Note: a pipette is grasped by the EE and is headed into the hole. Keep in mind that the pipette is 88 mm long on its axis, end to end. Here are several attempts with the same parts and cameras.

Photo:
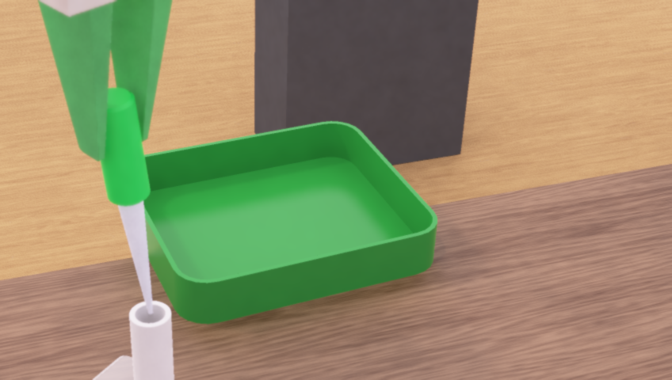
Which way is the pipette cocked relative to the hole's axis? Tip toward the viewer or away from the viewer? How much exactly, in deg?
3.7° away

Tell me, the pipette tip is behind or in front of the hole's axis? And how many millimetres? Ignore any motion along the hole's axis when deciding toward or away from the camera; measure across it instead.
8.6 mm in front

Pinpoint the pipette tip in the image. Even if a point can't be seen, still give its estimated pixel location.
(150, 312)

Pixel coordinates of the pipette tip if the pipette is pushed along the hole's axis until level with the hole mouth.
(151, 329)

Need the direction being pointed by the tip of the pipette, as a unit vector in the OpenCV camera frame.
[0.04, 0.79, 0.61]

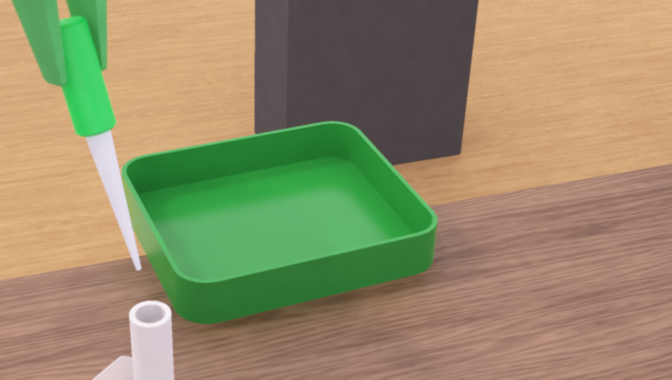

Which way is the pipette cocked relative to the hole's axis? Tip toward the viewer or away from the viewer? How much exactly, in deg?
13.7° toward

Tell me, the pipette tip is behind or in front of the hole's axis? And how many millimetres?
3.1 mm in front

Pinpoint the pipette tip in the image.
(138, 269)

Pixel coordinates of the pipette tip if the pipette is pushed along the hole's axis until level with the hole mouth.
(141, 319)

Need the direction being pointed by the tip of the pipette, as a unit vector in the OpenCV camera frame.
[0.21, 0.91, 0.36]

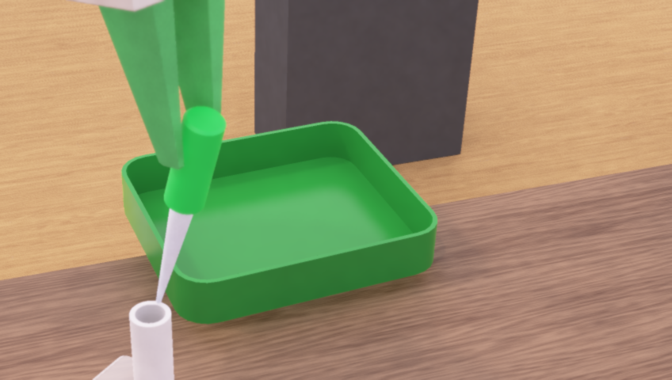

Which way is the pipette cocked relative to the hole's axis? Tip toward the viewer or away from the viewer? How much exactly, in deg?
11.8° away

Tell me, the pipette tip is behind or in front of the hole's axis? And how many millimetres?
5.5 mm behind

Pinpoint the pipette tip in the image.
(158, 301)

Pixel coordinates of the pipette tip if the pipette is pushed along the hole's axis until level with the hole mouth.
(158, 303)

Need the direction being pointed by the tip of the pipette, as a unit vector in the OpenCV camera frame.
[-0.26, 0.71, 0.66]

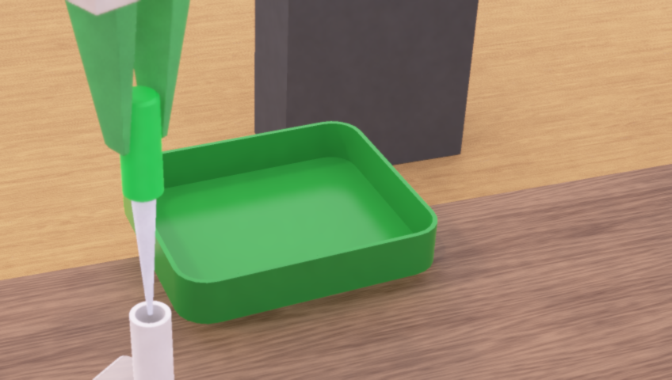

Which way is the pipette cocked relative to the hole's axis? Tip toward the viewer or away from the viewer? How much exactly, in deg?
0.0°

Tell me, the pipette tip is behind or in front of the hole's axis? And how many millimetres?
0.0 mm

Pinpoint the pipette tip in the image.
(150, 313)

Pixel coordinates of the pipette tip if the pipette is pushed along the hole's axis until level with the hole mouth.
(150, 313)

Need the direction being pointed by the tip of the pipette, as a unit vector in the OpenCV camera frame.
[-0.04, 0.84, 0.54]

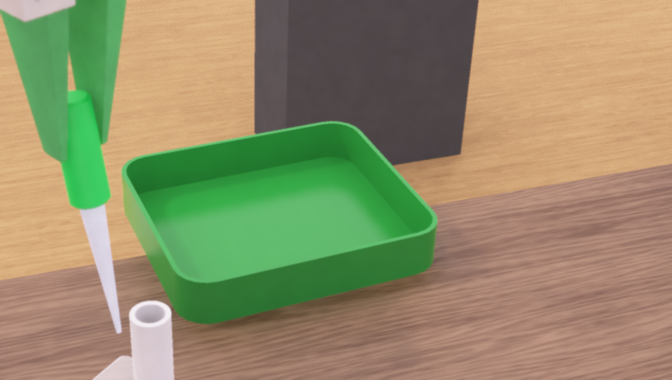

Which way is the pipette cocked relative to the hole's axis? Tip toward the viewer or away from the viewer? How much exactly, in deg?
7.7° toward

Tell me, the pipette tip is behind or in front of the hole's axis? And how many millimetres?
8.8 mm in front

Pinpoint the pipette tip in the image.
(119, 331)

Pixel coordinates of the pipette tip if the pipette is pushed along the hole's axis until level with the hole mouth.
(119, 332)

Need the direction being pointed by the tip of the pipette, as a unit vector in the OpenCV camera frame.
[0.10, 0.89, 0.45]

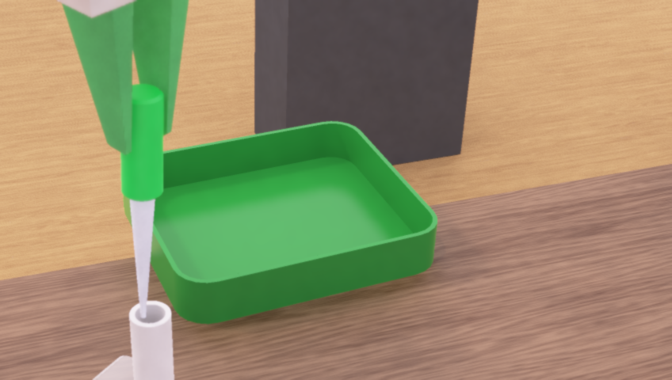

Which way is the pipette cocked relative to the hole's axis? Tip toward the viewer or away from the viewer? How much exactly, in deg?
1.5° toward

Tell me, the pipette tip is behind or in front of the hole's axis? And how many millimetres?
3.2 mm in front

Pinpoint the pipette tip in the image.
(143, 316)

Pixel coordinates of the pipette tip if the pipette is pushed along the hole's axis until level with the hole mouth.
(143, 319)

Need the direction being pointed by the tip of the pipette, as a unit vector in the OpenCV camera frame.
[-0.08, 0.85, 0.51]

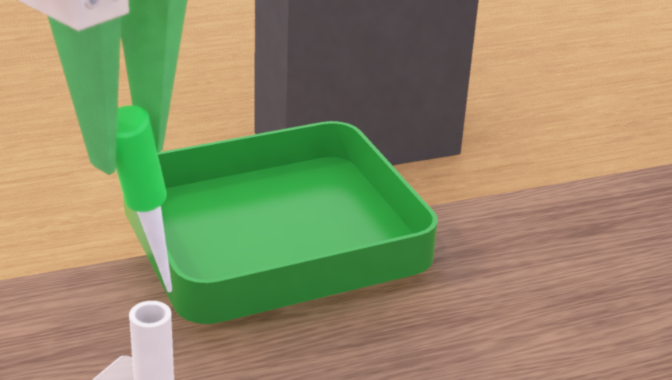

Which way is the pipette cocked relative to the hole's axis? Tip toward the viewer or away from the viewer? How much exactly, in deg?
15.7° away

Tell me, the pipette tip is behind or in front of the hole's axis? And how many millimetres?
6.3 mm behind

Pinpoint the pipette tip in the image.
(169, 290)

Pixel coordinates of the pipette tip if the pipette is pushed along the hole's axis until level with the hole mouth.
(170, 301)

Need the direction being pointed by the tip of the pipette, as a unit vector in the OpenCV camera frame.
[0.04, 0.65, 0.76]
